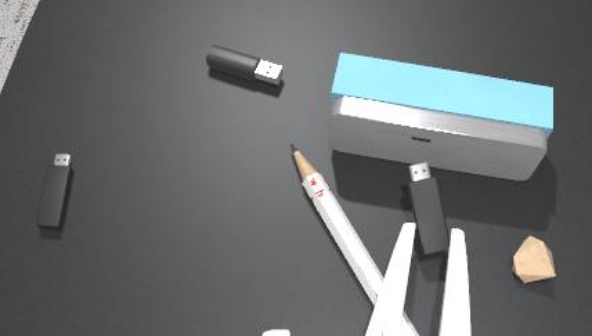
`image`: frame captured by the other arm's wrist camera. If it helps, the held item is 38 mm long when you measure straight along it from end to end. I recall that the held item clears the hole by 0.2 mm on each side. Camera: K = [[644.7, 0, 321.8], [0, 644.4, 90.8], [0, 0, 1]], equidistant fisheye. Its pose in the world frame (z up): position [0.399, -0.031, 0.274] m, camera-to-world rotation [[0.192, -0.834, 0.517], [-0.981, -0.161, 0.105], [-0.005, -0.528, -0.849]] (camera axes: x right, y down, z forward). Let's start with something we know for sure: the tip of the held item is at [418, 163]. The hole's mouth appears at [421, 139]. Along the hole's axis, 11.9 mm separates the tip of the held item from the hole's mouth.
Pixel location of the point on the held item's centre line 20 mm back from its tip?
[427, 209]

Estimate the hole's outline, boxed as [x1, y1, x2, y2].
[411, 136, 431, 142]

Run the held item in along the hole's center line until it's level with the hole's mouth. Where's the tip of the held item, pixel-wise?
[421, 139]

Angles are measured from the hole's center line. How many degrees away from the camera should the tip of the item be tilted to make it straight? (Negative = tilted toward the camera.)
28°

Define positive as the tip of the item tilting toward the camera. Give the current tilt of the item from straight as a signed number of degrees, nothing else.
28

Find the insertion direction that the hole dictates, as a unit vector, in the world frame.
[1.00, 0.00, 0.00]

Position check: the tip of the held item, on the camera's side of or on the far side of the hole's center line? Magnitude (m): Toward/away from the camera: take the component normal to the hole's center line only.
0.0002 m to the camera's side

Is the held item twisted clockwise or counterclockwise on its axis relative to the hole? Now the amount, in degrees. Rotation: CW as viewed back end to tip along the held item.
Hard to tell from this view: probably between 23° clockwise and 11° counterclockwise. A closer look or another angle would help.

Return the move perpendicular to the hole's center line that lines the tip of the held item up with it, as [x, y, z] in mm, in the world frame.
[0.0, 0.1, -0.2]

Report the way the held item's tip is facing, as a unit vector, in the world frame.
[0.83, 0.37, 0.42]

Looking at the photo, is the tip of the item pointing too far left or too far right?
It's pointing too far left.

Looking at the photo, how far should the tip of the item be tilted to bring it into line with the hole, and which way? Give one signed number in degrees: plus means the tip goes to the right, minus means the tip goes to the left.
20°
